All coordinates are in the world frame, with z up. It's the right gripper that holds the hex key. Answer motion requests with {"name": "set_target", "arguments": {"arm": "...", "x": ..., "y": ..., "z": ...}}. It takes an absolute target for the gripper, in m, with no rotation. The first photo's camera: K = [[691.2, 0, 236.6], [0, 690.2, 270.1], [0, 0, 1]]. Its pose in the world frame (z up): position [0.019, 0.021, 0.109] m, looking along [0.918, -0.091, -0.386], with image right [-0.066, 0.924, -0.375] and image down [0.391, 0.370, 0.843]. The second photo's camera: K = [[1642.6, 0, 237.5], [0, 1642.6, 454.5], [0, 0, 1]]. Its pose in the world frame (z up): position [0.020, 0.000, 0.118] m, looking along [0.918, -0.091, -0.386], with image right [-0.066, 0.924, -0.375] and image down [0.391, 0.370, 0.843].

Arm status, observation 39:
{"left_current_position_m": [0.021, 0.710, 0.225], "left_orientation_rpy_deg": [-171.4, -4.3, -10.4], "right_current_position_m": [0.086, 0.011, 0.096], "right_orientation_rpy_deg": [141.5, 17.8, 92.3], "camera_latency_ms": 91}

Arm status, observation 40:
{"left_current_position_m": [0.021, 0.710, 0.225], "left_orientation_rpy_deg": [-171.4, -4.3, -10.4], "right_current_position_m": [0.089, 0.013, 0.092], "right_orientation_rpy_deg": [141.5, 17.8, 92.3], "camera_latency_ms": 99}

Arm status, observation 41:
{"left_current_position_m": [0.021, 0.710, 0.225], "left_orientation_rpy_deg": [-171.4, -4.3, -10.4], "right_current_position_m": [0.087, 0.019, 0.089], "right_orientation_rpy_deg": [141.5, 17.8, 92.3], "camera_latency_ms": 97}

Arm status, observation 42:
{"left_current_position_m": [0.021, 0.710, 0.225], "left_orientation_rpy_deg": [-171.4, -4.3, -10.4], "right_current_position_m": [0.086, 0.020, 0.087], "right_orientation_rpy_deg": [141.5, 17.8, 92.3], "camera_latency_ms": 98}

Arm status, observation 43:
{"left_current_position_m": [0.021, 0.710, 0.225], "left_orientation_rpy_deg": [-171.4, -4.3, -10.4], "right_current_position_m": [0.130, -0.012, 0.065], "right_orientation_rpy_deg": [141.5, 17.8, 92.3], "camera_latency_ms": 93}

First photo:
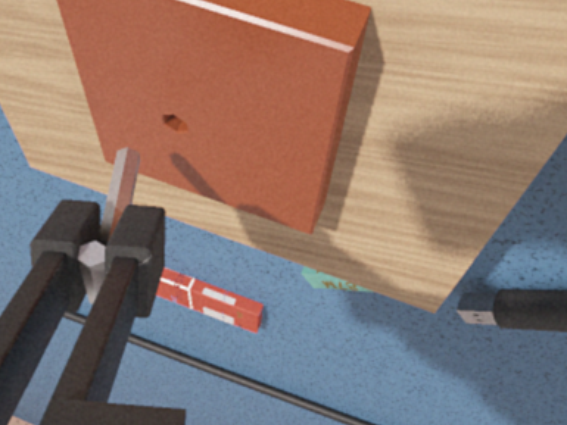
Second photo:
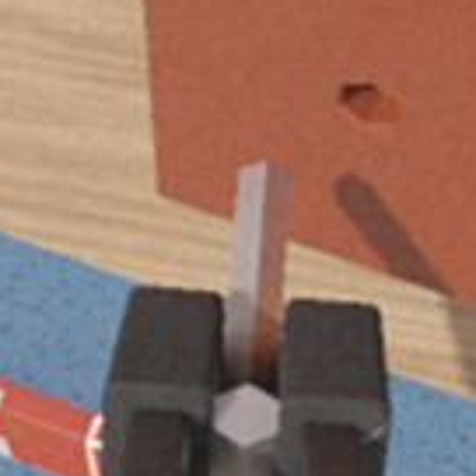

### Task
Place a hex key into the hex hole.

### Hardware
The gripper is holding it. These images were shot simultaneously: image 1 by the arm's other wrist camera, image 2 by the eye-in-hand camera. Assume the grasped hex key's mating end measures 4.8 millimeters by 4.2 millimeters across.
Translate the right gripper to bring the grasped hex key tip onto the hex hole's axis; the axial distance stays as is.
{"name": "set_target", "arguments": {"arm": "right", "x": 0.129, "y": -0.007, "z": 0.065}}
